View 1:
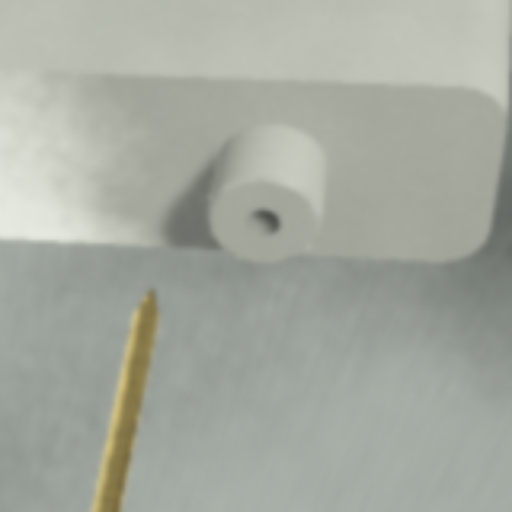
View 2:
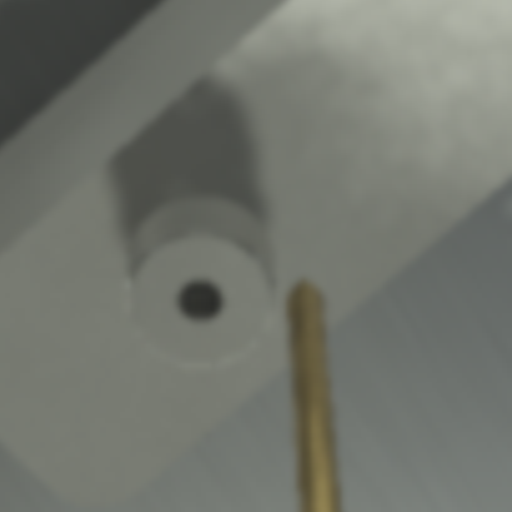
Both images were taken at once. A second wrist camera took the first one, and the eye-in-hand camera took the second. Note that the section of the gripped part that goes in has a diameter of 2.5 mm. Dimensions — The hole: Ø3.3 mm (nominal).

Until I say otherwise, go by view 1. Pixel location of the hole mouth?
[263, 223]
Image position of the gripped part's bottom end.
[152, 290]
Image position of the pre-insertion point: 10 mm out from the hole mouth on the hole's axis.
[251, 295]
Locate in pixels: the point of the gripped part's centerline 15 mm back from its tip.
[128, 407]
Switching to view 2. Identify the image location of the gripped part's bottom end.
[303, 280]
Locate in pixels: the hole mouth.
[200, 301]
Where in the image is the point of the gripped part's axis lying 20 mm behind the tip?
[311, 396]
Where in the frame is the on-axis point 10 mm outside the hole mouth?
[199, 353]
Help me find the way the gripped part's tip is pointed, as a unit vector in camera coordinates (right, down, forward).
[-0.01, -0.37, 0.93]
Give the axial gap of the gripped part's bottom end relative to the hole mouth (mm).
10.8
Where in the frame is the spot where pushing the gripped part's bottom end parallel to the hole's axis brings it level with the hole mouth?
[299, 227]
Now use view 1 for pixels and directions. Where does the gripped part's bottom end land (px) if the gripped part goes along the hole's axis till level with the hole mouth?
[168, 212]
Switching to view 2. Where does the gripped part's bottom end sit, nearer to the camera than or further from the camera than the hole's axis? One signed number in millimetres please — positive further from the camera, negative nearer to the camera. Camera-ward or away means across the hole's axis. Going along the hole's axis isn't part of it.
-5.6
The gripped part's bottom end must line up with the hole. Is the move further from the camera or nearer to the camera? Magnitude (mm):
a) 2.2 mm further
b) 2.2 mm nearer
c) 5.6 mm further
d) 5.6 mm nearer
c
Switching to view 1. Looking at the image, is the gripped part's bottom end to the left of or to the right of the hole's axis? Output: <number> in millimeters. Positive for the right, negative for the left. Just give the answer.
-9.1
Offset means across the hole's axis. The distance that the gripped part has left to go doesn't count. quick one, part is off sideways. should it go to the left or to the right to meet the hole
to the right
